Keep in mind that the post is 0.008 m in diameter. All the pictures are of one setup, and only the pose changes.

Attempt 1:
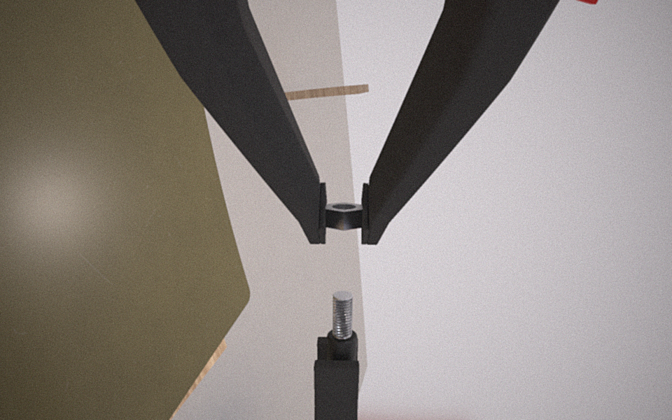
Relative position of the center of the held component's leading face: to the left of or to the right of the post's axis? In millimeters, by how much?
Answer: 0.0 mm
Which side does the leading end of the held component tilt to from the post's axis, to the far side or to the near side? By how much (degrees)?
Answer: 0.0°
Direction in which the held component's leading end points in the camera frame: [-0.01, 0.97, 0.24]

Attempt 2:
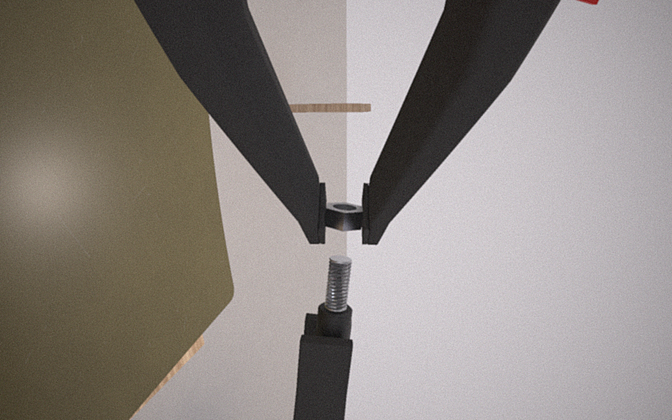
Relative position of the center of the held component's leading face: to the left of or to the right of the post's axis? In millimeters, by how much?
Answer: Left, 0.5 mm
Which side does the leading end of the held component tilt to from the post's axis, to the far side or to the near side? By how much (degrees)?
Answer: Far side, 4.8°
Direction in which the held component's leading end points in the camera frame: [-0.10, 0.96, 0.26]

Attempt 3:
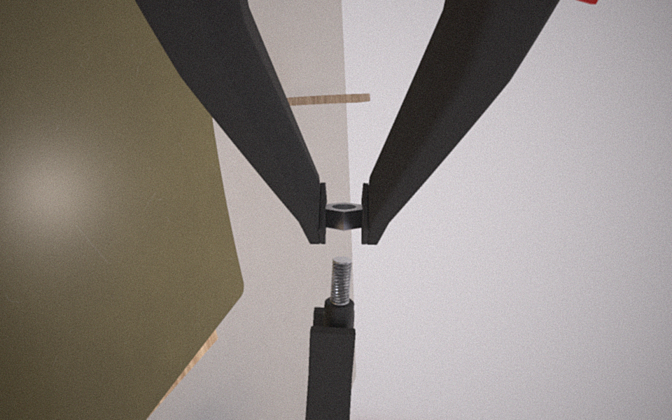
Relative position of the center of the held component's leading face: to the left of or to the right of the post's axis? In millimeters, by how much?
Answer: Left, 0.3 mm
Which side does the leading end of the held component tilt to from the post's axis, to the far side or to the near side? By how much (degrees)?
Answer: Far side, 1.6°
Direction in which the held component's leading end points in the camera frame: [-0.01, 0.97, 0.24]

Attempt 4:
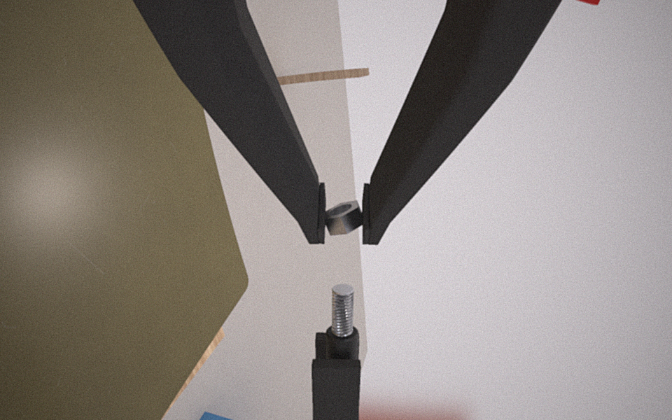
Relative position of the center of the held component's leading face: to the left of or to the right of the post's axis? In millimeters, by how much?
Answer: Right, 1.2 mm
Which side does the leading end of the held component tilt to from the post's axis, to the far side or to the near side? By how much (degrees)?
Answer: Far side, 3.9°
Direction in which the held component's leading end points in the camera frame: [0.36, 0.88, 0.31]

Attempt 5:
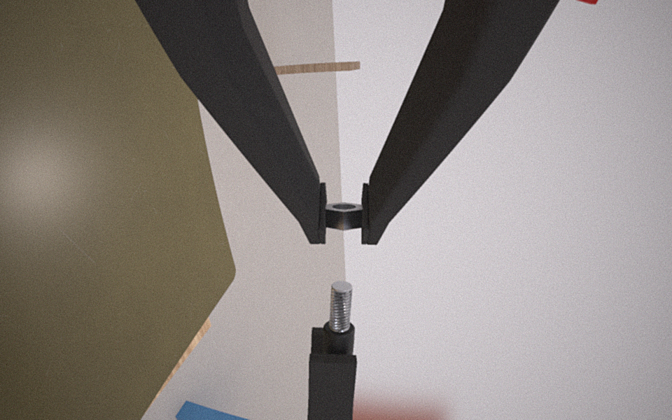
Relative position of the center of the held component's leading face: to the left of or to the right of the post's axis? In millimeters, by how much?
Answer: Left, 0.7 mm
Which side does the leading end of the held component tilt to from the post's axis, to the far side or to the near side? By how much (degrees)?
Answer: Near side, 3.5°
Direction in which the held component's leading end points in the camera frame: [-0.01, 0.97, 0.24]

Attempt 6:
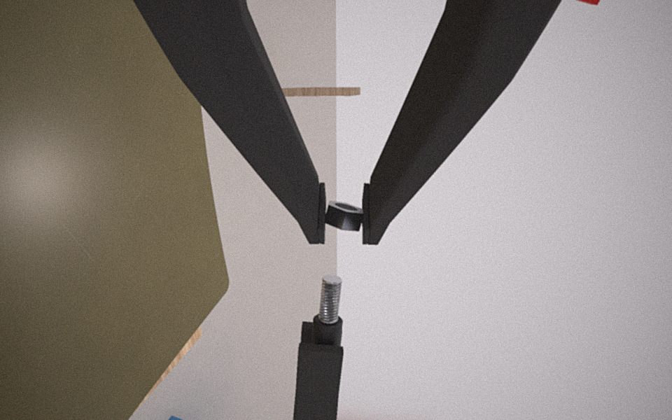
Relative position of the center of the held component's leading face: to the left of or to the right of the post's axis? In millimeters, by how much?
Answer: Right, 1.4 mm
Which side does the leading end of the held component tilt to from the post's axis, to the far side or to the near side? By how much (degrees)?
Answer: Near side, 0.9°
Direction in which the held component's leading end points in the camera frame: [-0.25, 0.94, 0.21]

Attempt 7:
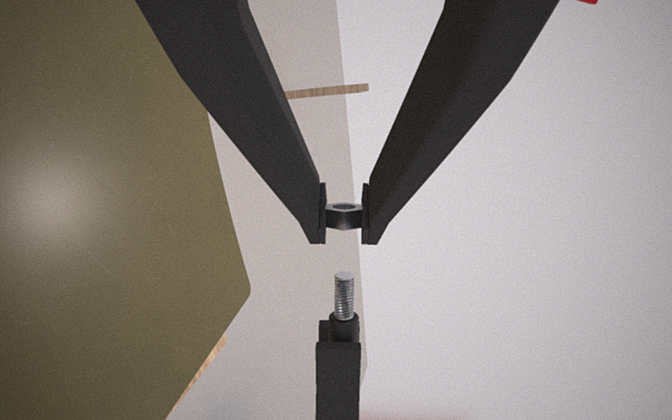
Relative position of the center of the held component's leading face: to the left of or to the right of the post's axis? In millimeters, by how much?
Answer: Left, 0.6 mm
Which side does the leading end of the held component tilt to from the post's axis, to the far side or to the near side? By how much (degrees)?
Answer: 0.0°
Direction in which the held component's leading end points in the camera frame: [-0.01, 0.97, 0.24]

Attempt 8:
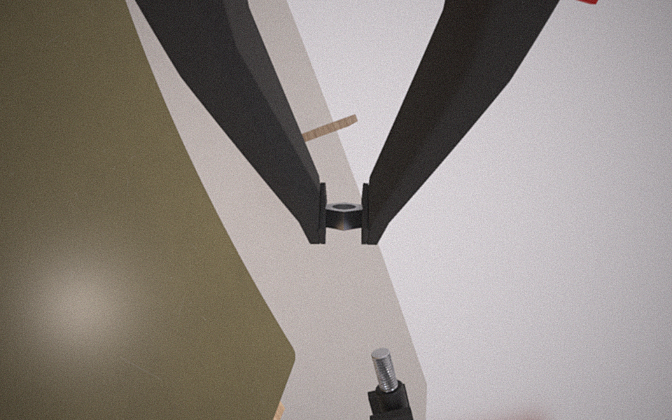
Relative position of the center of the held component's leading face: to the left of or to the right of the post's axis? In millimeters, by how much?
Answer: Left, 1.2 mm
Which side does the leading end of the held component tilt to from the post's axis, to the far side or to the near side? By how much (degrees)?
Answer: Far side, 5.9°
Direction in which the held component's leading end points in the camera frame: [-0.01, 0.97, 0.24]
